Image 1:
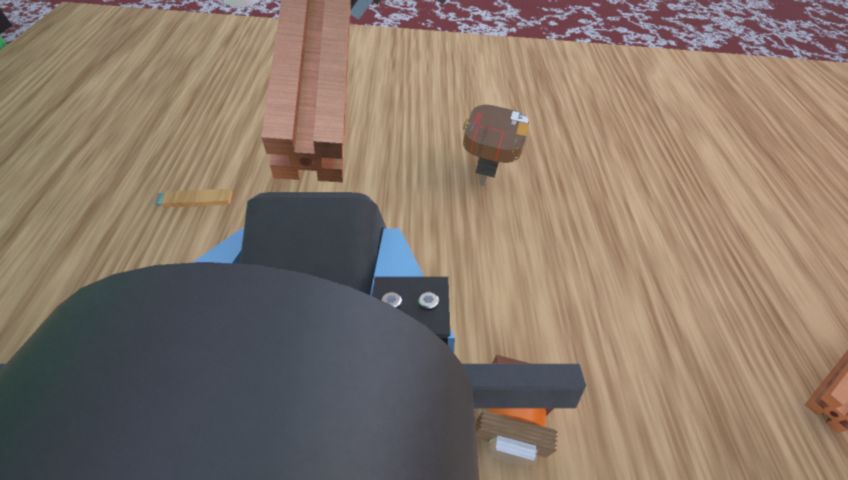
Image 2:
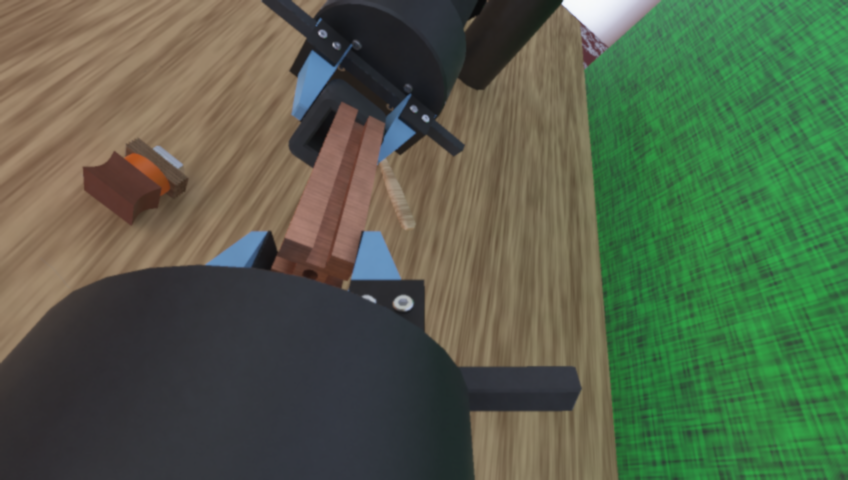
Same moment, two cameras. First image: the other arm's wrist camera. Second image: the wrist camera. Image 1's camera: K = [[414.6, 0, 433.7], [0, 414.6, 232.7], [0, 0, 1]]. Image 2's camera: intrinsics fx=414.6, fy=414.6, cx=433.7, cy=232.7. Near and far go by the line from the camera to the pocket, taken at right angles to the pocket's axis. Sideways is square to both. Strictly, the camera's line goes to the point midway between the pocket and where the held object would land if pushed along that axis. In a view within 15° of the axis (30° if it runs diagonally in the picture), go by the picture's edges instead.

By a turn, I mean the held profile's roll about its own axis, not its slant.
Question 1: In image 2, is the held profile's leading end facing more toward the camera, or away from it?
away
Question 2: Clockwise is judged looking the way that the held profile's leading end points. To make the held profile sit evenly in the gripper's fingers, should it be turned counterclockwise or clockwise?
counterclockwise
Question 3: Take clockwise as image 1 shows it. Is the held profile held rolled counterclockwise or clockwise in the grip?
counterclockwise
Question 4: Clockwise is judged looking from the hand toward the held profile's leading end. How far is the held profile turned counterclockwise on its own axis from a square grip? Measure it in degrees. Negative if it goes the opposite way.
-29
